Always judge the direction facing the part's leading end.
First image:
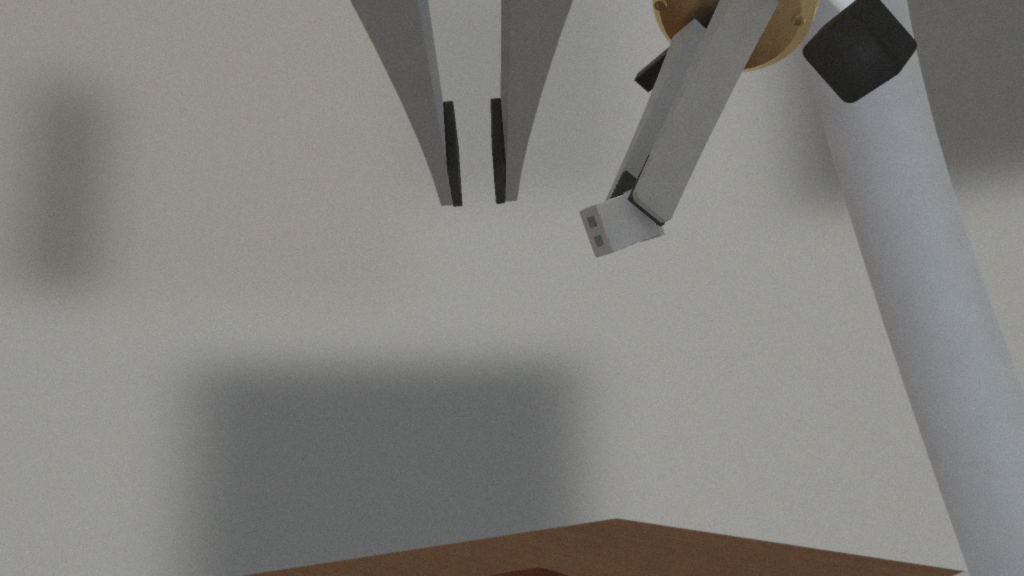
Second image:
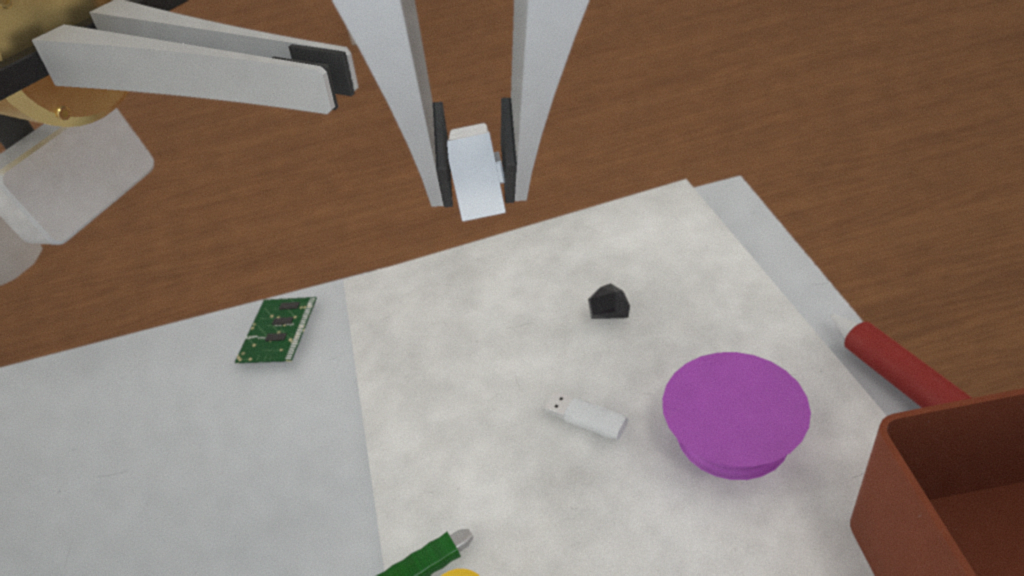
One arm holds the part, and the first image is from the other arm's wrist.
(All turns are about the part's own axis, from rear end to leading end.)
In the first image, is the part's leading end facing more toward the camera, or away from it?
Toward

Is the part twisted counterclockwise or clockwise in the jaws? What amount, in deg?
Clockwise, 8°
